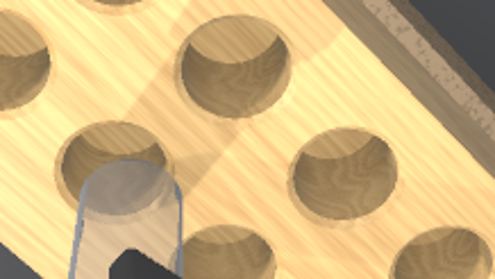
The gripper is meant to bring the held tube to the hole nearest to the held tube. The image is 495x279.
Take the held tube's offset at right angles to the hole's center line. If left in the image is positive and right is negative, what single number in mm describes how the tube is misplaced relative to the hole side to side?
-3.4 mm
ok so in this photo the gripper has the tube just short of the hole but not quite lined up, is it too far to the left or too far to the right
too far to the right
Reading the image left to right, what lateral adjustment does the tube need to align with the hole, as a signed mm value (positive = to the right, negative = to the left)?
-3.4 mm
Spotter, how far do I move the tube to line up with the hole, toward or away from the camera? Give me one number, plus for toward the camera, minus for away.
+2.2 mm
